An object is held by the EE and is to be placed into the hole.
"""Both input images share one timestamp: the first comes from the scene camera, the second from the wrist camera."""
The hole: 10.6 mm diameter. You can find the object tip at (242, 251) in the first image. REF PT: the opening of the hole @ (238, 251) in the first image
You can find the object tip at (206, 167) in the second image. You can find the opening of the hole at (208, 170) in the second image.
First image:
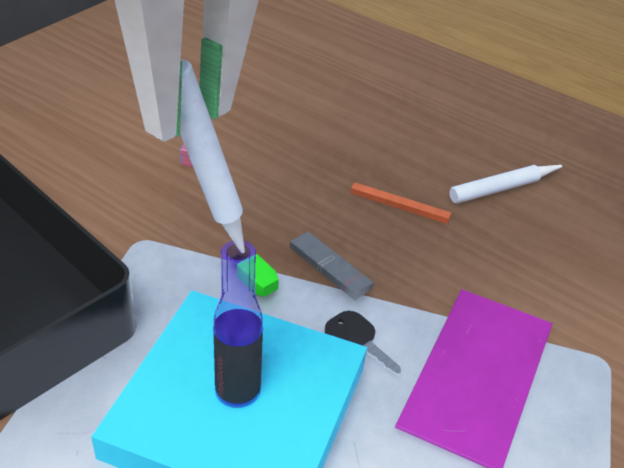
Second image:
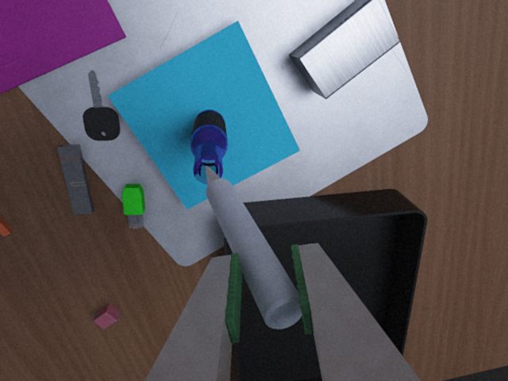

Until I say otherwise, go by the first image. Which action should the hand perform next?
Tilt the object's back end 15° right and 4° to the far side, pivoting on its tip. Move the object 1.9 mm left and 1.5 mm to the far side. Then guide it straight in.
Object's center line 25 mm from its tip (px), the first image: (228, 213)
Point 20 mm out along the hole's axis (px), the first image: (238, 218)
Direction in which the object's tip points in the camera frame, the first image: [0.19, 0.67, 0.72]
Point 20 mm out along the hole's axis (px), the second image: (207, 186)
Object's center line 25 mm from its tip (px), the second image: (219, 190)
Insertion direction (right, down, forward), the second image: [-0.11, -0.41, 0.91]
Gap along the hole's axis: 1.6 mm
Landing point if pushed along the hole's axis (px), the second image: (206, 166)
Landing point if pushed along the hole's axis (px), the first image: (242, 254)
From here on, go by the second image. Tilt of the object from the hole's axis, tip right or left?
Left
